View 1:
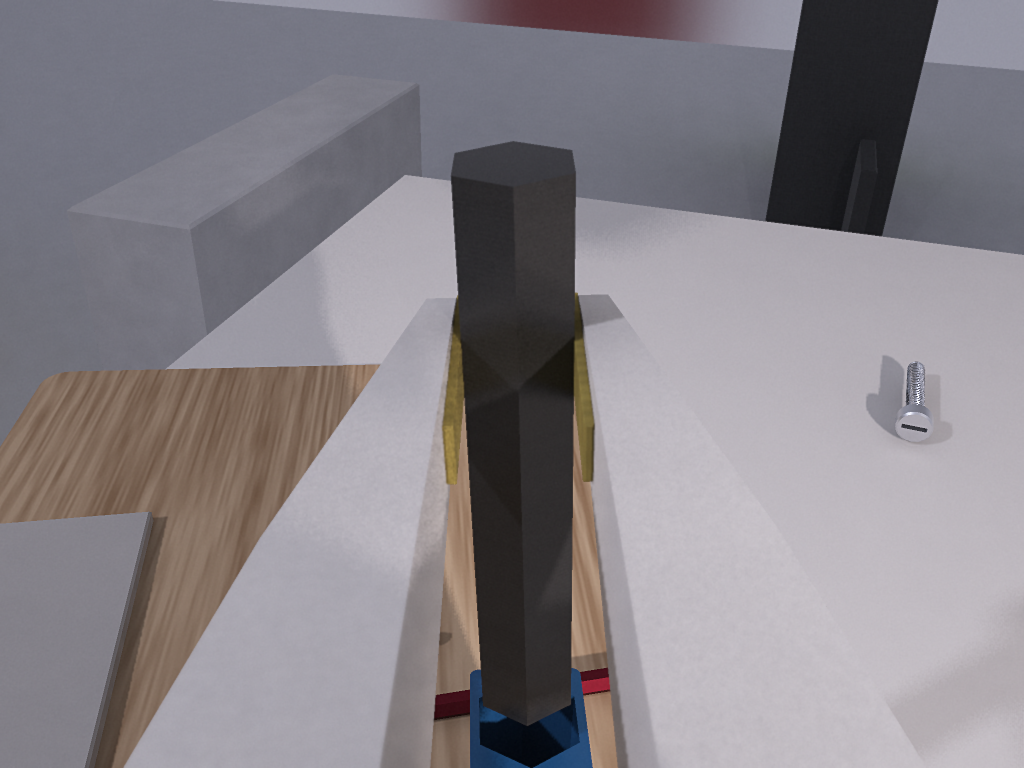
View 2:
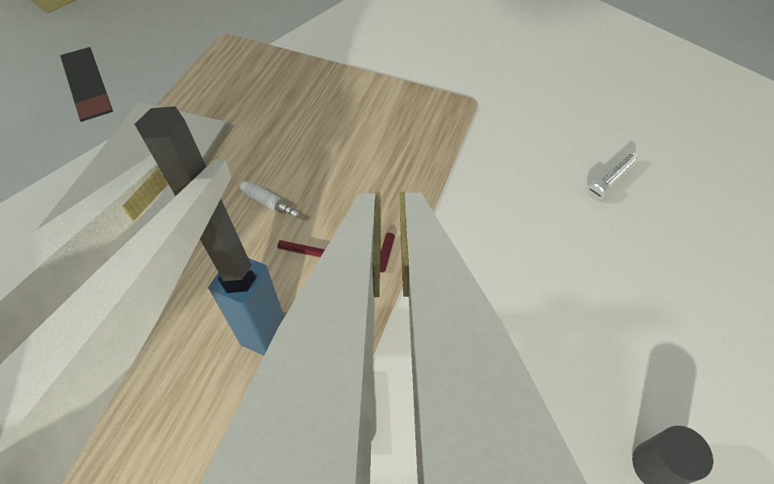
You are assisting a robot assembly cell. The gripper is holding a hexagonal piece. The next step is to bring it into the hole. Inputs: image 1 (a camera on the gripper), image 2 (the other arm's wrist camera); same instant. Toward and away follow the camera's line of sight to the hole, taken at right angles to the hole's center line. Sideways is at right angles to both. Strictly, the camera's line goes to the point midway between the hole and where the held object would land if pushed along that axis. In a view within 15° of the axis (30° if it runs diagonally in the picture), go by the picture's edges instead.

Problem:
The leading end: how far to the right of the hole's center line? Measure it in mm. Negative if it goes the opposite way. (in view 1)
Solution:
0
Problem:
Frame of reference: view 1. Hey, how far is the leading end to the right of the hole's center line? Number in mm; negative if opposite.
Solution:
0
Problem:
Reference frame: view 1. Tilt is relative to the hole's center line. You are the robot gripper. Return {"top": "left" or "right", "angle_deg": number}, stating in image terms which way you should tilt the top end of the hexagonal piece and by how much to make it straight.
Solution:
{"top": "right", "angle_deg": 3}
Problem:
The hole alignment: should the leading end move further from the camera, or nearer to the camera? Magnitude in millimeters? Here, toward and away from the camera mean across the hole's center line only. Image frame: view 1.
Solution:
nearer, 1 mm
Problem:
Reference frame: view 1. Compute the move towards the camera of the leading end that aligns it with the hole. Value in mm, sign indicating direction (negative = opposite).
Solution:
1
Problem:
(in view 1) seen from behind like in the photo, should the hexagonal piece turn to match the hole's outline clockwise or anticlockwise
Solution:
anticlockwise
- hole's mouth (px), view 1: x=528, y=719
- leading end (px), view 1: x=526, y=685
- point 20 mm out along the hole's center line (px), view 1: x=533, y=621
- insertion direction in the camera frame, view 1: [-0.02, 0.85, 0.52]
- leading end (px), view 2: x=234, y=267
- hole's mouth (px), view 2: x=237, y=276
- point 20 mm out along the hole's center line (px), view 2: x=226, y=251
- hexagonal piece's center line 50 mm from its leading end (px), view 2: x=192, y=186
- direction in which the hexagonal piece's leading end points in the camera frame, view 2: [0.03, 0.57, 0.82]
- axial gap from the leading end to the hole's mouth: 7 mm
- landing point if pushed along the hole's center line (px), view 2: x=237, y=275
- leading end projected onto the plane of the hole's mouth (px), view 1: x=525, y=716
